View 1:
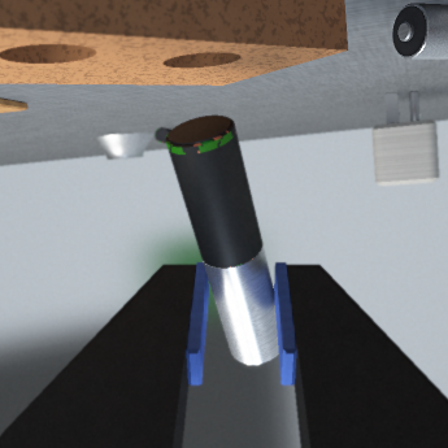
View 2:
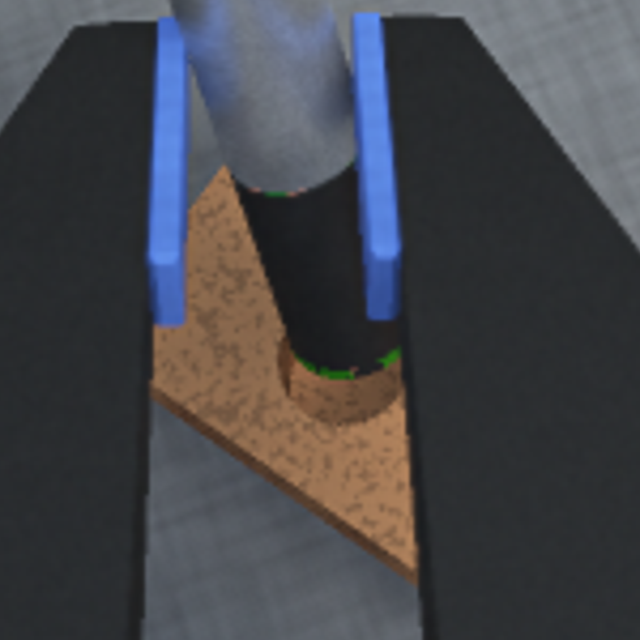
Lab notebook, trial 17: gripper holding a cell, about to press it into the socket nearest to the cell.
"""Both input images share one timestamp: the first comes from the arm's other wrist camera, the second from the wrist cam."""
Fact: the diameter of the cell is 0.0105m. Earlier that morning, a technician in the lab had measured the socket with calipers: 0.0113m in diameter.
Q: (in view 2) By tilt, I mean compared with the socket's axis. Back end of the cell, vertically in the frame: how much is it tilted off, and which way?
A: 25°, up
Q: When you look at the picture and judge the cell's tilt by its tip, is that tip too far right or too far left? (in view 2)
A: The tip is too far right.
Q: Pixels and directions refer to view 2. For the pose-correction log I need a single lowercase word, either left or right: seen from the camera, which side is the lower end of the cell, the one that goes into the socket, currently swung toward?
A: right
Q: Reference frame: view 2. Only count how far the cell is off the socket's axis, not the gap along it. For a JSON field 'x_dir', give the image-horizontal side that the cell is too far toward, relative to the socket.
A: right
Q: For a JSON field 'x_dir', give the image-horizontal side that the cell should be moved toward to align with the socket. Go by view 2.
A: left
